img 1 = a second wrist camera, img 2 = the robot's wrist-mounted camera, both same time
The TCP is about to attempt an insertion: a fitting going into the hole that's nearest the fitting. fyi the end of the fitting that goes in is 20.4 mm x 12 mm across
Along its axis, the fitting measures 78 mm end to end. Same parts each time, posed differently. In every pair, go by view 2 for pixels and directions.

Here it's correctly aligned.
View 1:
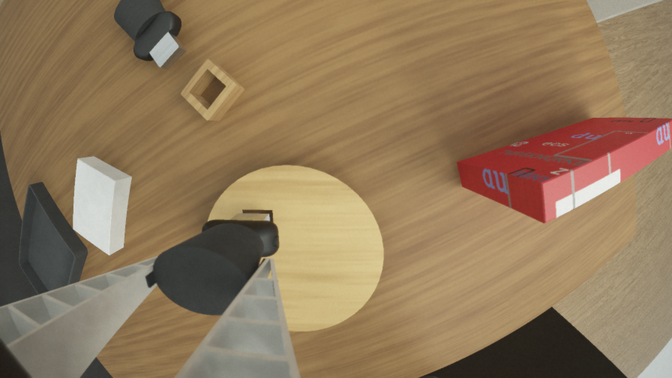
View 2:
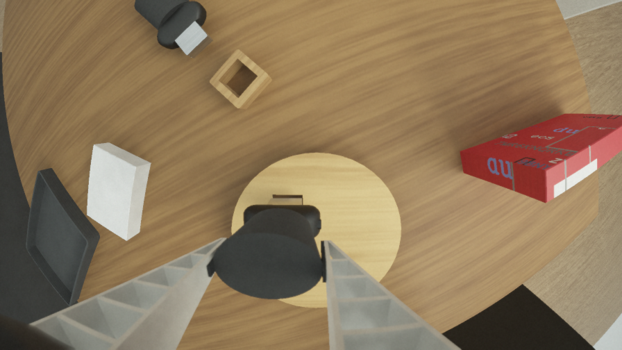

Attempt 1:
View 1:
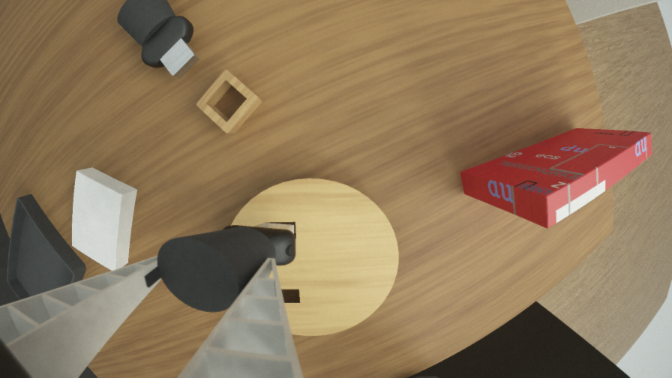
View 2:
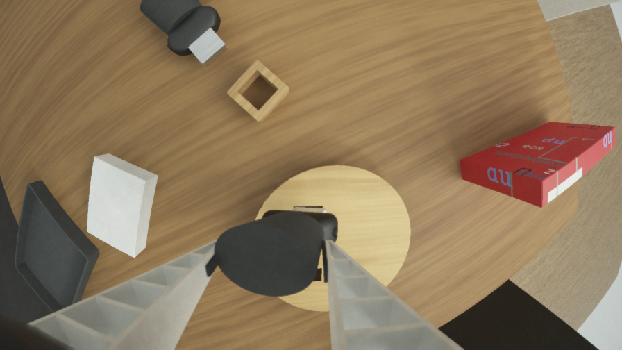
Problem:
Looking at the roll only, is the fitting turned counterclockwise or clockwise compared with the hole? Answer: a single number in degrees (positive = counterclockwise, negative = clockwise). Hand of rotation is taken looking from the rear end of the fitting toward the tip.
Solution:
0
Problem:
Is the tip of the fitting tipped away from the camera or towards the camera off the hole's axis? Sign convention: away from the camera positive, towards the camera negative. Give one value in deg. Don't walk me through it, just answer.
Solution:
11
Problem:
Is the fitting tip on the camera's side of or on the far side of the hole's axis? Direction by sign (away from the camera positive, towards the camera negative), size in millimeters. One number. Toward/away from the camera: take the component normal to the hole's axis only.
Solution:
-2.8
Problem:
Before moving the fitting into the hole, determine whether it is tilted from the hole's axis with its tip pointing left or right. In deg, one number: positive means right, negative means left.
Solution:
17
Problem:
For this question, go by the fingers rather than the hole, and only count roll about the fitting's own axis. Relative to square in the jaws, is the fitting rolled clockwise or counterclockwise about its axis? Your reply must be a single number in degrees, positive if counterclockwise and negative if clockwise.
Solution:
0
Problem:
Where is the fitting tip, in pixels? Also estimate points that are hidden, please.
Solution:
(311, 216)

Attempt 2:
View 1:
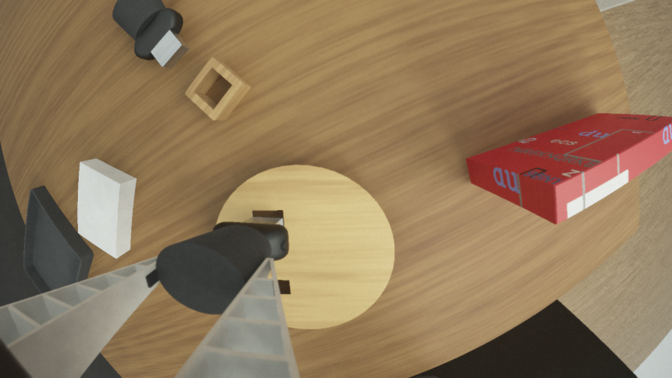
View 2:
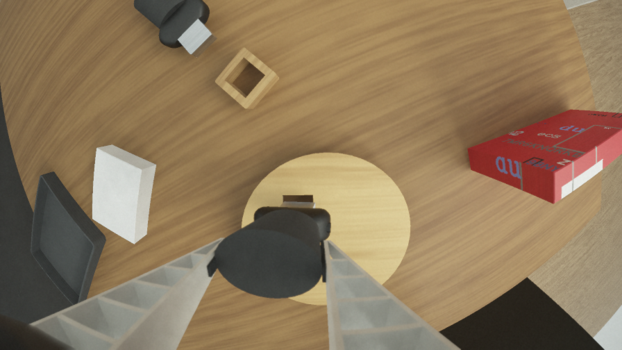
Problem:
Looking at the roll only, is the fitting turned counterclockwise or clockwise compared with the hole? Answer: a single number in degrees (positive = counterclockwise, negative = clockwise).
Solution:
-1
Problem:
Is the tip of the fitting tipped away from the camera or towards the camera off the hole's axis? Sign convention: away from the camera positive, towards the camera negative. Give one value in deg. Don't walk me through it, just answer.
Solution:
3
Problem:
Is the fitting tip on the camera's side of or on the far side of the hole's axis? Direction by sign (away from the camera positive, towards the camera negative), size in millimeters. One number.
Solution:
1.8
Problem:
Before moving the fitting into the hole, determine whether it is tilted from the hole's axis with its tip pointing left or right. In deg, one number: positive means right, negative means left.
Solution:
7
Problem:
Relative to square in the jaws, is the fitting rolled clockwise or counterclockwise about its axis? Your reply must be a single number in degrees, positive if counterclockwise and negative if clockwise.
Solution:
0
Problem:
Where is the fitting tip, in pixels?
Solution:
(300, 210)

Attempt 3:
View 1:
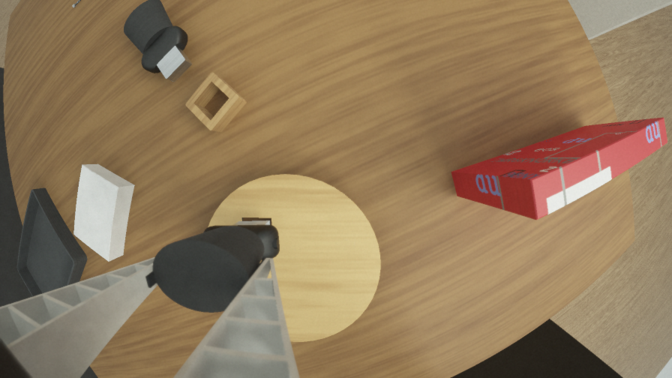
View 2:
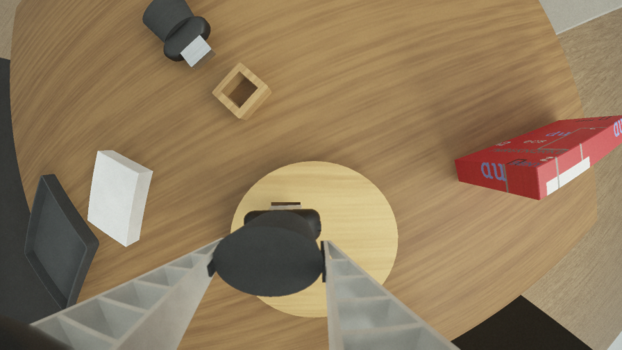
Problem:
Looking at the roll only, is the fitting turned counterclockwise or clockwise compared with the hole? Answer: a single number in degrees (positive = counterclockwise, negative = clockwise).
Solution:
3
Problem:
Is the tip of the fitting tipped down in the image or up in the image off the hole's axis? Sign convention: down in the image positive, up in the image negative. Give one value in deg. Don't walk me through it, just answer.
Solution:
0
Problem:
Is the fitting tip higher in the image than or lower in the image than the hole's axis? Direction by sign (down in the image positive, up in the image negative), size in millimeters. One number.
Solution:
-0.2
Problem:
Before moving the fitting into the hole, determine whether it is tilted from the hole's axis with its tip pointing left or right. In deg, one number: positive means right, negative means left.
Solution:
0
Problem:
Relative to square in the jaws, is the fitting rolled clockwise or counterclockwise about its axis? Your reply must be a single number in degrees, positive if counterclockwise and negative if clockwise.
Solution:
3
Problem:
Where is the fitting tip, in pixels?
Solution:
(287, 213)

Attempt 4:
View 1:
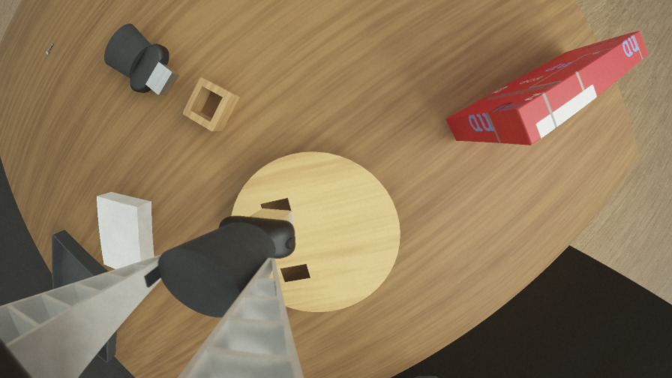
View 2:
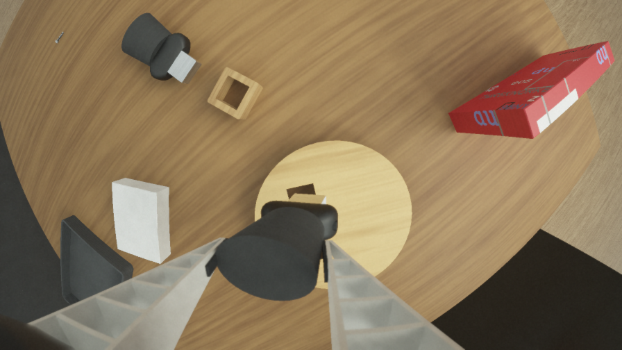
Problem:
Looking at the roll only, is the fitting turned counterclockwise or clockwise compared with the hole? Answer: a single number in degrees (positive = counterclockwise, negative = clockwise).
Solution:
-13
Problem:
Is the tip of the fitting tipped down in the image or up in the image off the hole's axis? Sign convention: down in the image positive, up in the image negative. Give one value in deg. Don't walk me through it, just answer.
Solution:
-3
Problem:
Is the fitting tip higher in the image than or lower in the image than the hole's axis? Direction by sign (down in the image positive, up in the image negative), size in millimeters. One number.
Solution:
-0.9
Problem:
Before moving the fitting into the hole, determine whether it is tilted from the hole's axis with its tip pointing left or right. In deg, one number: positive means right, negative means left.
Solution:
13
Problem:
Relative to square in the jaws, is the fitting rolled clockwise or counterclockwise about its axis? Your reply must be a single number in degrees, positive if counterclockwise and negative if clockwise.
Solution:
0
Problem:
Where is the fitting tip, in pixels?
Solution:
(310, 202)

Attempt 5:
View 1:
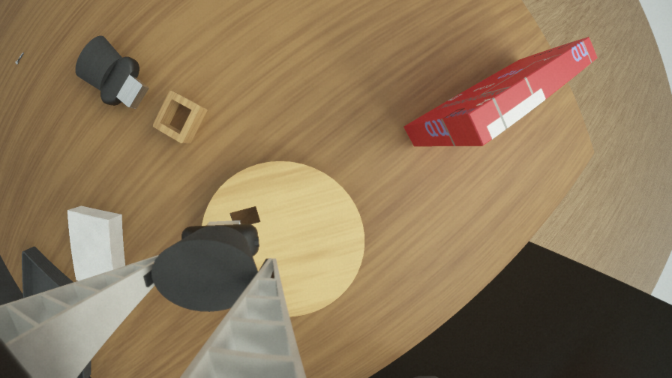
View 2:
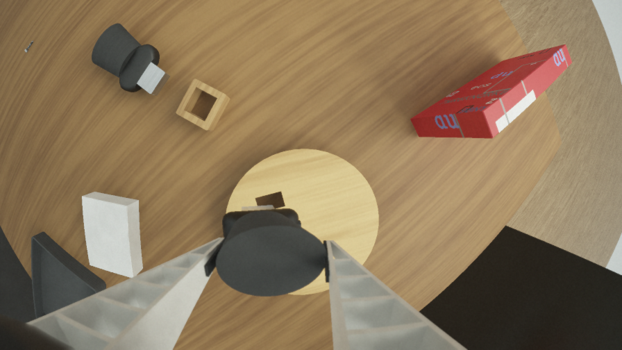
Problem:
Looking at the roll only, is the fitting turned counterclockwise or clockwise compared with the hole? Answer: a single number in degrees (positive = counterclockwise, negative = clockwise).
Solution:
-13
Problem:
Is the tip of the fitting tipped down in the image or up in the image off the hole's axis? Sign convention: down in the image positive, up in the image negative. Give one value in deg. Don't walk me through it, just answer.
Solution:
3
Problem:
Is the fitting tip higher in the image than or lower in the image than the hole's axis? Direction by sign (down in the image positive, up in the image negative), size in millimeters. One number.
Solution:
1.7
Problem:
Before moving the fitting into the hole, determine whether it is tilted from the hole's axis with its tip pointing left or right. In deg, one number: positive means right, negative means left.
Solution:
-8
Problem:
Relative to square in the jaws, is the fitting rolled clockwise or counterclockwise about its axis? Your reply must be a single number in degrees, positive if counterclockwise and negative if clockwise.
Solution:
1
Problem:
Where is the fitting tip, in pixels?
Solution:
(257, 214)
